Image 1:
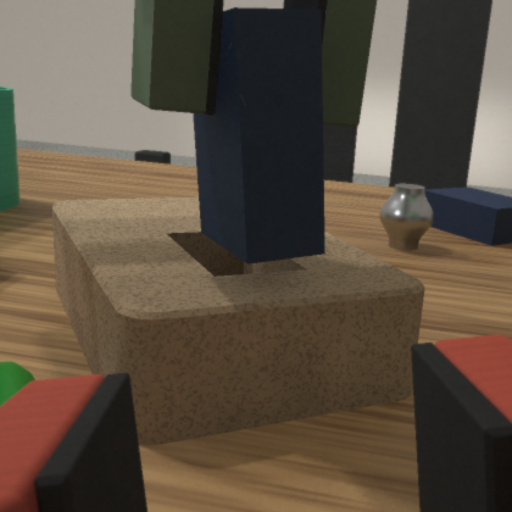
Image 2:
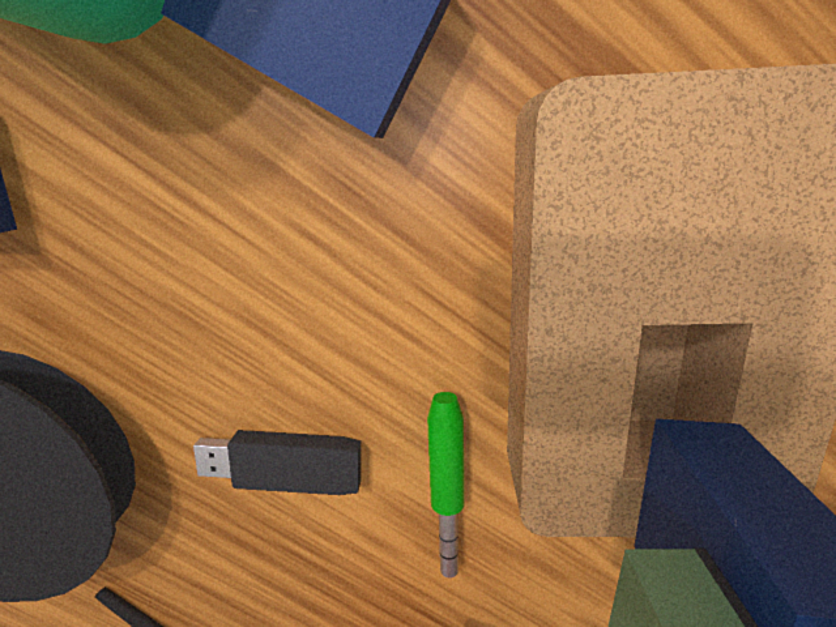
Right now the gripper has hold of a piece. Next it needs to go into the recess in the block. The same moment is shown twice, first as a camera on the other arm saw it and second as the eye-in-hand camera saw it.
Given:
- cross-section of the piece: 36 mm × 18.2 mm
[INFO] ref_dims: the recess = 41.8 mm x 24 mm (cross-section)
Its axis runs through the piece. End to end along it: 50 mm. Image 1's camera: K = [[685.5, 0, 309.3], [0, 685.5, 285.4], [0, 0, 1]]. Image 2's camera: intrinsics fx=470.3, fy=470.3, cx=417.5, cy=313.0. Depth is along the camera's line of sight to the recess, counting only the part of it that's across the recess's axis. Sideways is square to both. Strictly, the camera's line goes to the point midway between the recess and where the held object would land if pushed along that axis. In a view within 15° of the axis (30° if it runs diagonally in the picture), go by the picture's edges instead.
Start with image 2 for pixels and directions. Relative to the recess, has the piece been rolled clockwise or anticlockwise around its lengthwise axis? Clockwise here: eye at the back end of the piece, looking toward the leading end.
Clockwise
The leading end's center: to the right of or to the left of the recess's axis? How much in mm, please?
11.7 mm left
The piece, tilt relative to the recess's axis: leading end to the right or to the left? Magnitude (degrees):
1 deg right
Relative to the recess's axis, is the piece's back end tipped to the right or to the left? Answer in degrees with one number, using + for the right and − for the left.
-1
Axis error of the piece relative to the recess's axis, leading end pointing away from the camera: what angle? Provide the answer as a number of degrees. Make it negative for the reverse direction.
+5
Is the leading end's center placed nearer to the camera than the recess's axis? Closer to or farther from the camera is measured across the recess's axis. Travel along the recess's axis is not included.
No
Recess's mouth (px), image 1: (231, 250)
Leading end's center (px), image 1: (258, 242)
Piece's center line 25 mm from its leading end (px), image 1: (253, 135)
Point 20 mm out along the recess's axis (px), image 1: (234, 174)
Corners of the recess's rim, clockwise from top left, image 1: (165, 233), (245, 229), (307, 269), (214, 276)
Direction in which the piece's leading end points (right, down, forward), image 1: [0.02, 0.96, 0.29]
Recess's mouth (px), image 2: (683, 405)
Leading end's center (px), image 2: (684, 488)
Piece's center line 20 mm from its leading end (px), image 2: (726, 552)
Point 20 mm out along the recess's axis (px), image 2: (731, 458)
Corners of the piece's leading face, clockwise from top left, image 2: (655, 418), (740, 423), (710, 553), (633, 546)
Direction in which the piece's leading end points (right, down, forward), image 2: [0.12, -0.29, 0.95]
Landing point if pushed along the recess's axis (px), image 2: (671, 469)
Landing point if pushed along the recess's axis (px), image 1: (257, 270)
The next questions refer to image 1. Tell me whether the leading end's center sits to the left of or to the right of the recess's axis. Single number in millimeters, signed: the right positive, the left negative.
+6.6
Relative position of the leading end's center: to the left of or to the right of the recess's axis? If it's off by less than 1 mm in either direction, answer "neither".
Right
